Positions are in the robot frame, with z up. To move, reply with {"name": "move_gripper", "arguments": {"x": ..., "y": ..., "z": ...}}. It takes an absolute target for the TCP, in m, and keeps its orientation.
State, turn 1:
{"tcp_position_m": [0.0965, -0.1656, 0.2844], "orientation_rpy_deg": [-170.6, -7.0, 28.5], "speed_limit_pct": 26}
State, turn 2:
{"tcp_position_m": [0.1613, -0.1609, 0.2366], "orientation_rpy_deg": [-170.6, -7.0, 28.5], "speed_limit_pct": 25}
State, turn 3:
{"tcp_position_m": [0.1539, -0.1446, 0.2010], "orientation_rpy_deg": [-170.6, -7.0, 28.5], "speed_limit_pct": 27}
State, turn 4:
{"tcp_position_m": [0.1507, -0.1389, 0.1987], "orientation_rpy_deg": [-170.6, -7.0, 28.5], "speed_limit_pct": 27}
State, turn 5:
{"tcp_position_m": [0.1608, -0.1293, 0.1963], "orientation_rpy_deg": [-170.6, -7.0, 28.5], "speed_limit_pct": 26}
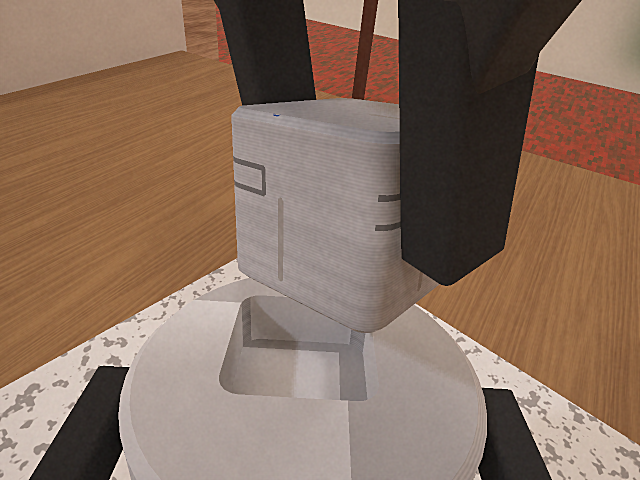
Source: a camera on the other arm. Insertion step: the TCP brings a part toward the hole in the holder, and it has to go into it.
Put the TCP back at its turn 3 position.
{"name": "move_gripper", "arguments": {"x": 0.1539, "y": -0.1446, "z": 0.2010}}
